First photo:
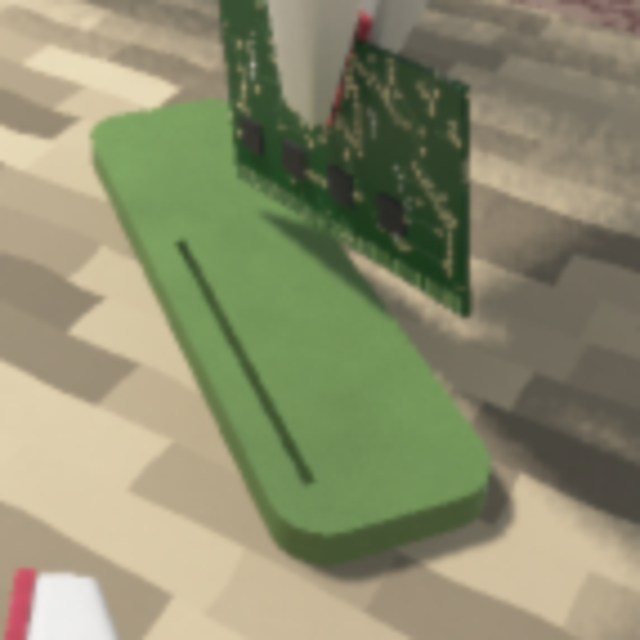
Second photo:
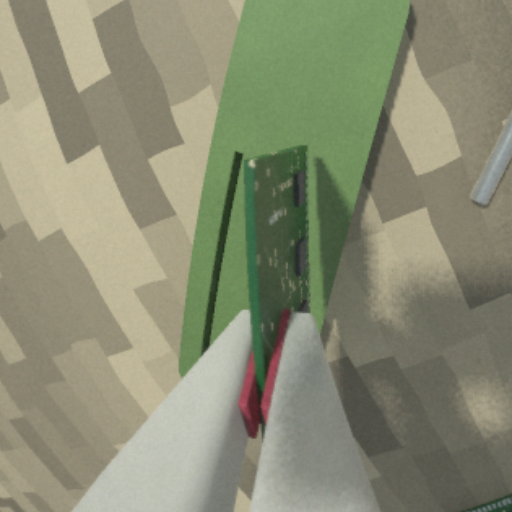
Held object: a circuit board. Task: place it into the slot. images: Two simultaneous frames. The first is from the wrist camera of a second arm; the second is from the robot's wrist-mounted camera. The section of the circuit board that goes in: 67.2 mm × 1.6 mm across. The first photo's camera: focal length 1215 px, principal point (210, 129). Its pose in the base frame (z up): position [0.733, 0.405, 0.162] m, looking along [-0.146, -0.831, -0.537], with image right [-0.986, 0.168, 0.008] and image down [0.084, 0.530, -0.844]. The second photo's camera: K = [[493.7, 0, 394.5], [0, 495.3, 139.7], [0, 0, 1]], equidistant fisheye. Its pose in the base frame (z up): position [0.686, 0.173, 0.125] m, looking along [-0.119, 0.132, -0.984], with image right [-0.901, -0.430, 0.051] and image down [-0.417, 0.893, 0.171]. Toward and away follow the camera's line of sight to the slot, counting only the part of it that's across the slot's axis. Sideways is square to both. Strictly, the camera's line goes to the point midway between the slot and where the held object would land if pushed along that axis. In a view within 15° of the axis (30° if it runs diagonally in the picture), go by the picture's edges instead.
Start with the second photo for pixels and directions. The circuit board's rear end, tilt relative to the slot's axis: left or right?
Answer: left

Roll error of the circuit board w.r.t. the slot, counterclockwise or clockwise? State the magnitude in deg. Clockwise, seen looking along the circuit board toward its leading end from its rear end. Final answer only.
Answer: counterclockwise, 15 deg

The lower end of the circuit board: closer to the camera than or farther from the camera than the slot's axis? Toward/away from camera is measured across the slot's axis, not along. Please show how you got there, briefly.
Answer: The second photo: leading end at (306, 287), slot at (216, 273)
The first photo: leading end at (341, 239), slot at (237, 347)
Let g be the gap along the axis, d the offset away from the second photo's camera, and s the offset to the right in the second photo
s ≈ 22.0 mm
In the second photo it looks -9.0 mm out along the axis: 0.51 g + 0.85 d - 0.14 s = -9.0
In the first photo it looks 21.0 mm out along the axis: 0.74 g - 0.67 d + 0.11 s = 21.0
Solving: g = 12.2 mm, d = -14.3 mm
Answer: closer

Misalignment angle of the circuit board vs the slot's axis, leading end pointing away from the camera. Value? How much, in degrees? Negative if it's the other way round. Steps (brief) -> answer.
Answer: If it were straight, the circuit board would be seen about 28° from end-on
It's seen about 22° from end-on
Its rear end leans 28 - 22 = 6° closer to the camera, so its leading end points farther from the camera
Answer: 6

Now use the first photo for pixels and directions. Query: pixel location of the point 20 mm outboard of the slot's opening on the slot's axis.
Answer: (240, 262)

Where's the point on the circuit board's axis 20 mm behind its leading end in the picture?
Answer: (335, 147)

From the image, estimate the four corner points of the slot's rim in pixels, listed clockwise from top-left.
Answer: (177, 244), (186, 242), (314, 477), (302, 480)

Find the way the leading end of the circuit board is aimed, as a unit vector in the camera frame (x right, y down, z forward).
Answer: [0.11, 0.88, 0.46]

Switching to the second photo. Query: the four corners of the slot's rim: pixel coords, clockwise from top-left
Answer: (234, 155), (242, 157), (206, 368), (199, 366)

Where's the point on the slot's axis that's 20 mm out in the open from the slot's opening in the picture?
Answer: (193, 308)

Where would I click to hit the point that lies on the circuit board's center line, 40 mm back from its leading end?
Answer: (266, 367)

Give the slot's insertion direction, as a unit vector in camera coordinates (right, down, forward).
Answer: [-0.05, -0.17, 0.98]

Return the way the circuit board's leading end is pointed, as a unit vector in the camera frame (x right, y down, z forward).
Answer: [-0.01, -0.04, 1.00]

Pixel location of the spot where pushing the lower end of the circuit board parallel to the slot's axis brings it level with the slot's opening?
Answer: (312, 266)

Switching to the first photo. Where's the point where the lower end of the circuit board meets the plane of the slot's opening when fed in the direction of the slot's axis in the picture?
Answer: (337, 288)

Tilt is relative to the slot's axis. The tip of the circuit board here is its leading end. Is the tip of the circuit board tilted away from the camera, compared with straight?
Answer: No

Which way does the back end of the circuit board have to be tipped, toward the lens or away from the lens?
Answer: Toward the lens
